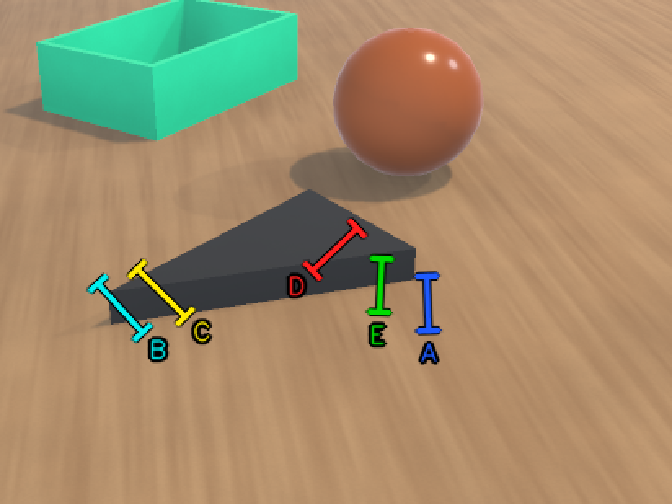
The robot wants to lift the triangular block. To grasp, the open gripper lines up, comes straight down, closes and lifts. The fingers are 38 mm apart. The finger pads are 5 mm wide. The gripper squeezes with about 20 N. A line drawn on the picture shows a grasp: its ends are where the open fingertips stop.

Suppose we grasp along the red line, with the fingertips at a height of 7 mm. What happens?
A finger hits the triangular block on the way in.
